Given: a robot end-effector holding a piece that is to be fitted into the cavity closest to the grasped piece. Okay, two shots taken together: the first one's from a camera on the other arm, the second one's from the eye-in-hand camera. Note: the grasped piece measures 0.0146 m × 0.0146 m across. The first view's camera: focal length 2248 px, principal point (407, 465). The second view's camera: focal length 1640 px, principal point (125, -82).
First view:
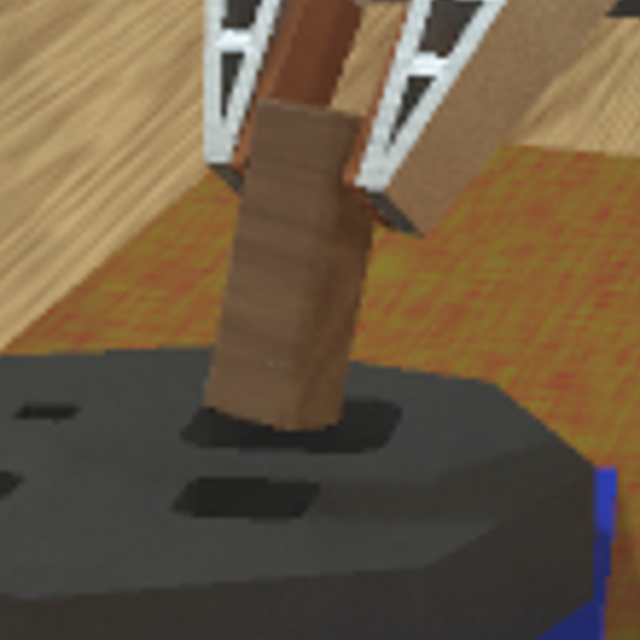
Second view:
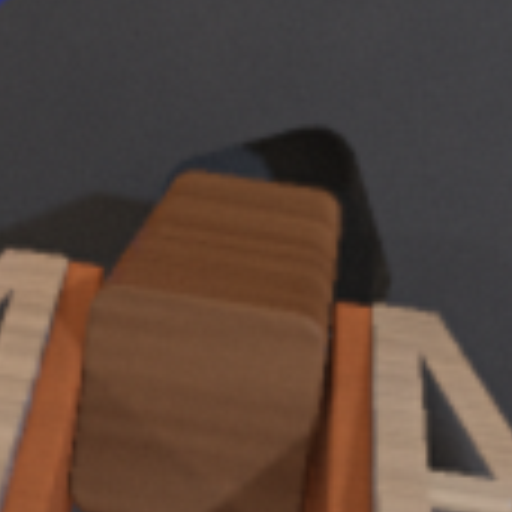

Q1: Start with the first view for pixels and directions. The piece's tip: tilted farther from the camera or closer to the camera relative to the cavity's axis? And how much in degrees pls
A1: closer, 5°

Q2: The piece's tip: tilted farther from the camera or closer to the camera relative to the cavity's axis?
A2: closer

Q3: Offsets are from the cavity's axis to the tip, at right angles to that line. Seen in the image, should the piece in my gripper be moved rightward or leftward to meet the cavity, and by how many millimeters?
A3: Leftward, 3.5 mm

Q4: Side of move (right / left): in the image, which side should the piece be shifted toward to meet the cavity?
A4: Left

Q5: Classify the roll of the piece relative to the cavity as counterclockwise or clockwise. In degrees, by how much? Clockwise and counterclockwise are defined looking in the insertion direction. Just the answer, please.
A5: clockwise, 23°

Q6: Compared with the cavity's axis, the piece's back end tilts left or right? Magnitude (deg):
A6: right, 11°

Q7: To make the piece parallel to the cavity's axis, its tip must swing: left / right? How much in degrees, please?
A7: right, 11°
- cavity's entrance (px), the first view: (246, 497)
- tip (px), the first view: (271, 416)
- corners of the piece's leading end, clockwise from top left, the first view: (197, 406), (256, 401), (342, 426), (286, 433)
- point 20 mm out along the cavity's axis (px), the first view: (244, 358)
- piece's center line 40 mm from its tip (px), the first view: (323, 128)
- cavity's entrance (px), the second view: (275, 239)
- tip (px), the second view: (247, 262)
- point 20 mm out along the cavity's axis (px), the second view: (292, 252)
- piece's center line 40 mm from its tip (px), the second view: (198, 405)
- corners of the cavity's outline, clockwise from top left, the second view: (151, 168), (343, 115), (401, 311), (205, 365)
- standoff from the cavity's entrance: 11.7 mm
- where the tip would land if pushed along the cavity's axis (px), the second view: (240, 254)
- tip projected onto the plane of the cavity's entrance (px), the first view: (271, 497)

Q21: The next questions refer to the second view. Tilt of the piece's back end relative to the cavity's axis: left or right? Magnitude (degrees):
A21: left, 7°

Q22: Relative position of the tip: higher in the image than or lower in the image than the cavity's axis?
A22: lower
